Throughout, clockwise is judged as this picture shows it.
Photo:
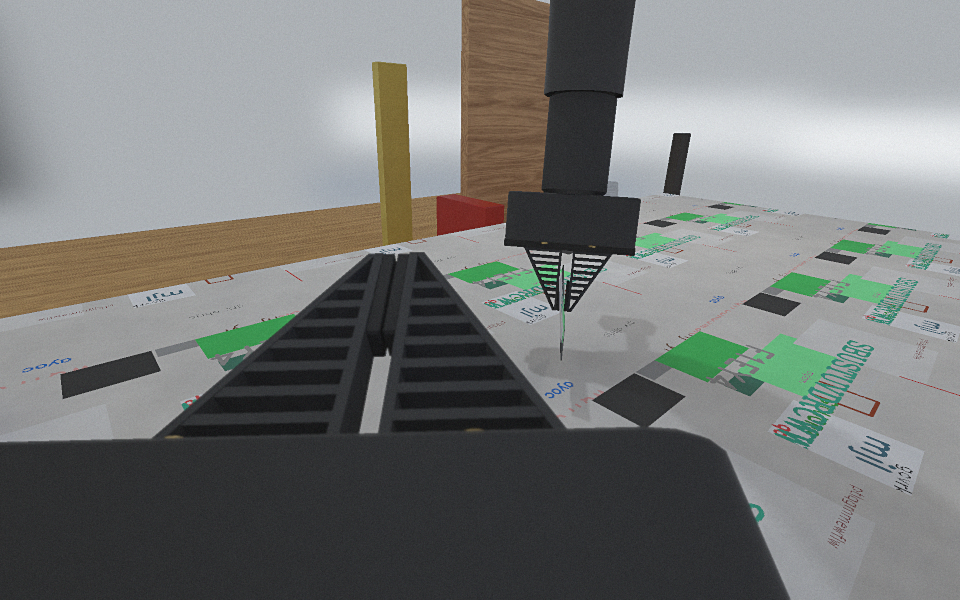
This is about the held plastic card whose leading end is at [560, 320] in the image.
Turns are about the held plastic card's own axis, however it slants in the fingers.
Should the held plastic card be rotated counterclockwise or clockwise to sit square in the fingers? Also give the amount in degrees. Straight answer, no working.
6 deg clockwise
